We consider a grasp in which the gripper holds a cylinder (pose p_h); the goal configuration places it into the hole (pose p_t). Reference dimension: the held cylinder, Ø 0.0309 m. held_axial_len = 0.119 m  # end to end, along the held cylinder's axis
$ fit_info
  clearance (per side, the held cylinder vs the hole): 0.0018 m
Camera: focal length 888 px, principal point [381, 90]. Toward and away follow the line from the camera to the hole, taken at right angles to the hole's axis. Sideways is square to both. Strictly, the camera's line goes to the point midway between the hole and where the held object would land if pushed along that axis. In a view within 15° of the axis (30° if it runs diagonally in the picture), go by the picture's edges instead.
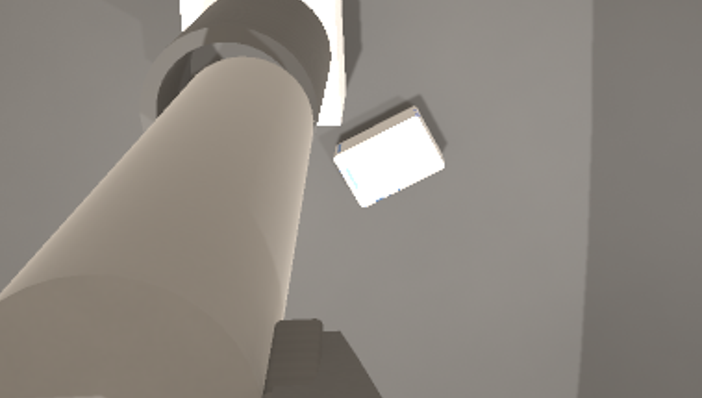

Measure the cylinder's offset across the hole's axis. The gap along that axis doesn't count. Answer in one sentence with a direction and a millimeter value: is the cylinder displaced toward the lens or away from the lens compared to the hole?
It is displaced 3.0 mm toward the lens.
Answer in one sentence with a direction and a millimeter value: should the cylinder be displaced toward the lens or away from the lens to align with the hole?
It should be displaced 3.0 mm away from the lens.
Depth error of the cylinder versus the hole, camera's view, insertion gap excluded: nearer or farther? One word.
nearer
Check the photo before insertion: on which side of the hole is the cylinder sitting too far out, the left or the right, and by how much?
The right, 4.4 mm
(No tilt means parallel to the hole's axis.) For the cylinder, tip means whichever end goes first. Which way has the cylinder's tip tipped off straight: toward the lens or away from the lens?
Away from the lens, by 4°.
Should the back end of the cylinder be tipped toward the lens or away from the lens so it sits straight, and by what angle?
Away from the lens, 4°
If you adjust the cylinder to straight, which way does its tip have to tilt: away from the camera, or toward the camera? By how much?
Toward the camera, 4 degrees
